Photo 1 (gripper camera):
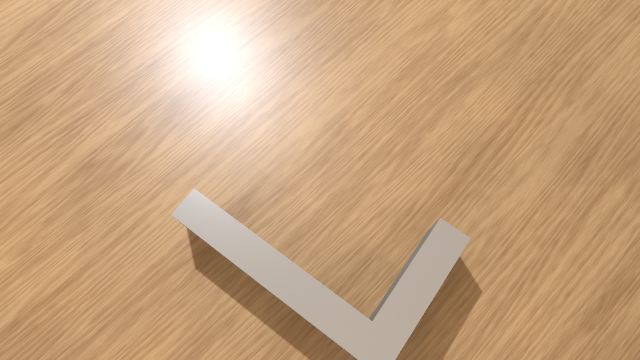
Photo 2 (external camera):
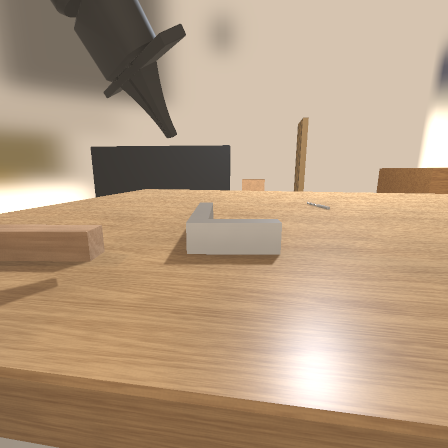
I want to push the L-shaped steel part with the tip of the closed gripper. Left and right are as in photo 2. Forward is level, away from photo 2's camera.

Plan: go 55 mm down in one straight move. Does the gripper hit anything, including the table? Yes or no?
No
